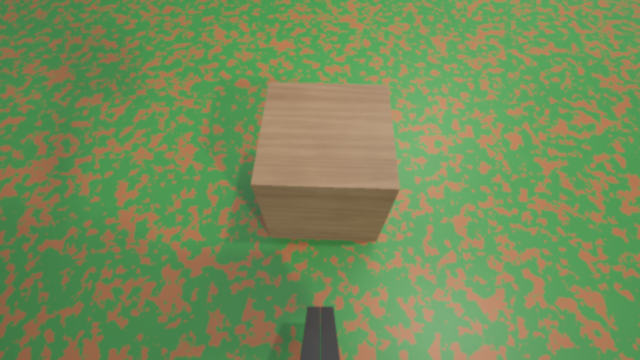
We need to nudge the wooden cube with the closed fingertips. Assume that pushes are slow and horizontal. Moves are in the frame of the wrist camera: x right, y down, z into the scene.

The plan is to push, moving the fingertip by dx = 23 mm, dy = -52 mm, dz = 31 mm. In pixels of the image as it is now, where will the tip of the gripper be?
(364, 192)

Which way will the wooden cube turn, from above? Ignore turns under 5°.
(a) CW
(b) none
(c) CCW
c

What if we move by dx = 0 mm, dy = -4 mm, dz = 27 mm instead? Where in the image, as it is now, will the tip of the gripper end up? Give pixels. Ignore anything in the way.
(320, 288)

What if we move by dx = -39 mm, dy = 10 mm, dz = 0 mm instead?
(226, 345)

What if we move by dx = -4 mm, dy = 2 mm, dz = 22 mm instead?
(312, 305)

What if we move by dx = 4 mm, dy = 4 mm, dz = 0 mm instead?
(330, 332)

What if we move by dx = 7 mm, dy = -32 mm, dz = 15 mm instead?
(334, 237)
